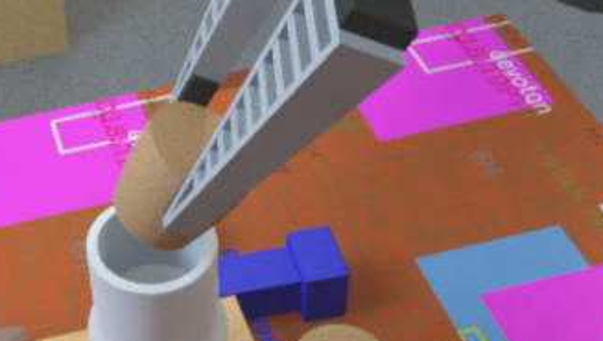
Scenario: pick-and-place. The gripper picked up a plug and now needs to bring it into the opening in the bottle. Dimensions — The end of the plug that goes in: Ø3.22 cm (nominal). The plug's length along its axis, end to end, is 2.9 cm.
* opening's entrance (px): (151, 241)
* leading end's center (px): (153, 213)
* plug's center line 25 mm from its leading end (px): (197, 158)
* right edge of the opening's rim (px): (207, 238)
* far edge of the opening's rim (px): (148, 201)
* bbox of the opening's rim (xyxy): [96, 201, 207, 284]
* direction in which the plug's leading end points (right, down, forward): [-0.42, 0.66, 0.62]
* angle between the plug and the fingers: 5°
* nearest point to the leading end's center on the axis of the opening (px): (149, 214)
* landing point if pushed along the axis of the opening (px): (155, 240)
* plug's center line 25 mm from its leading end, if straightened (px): (149, 150)
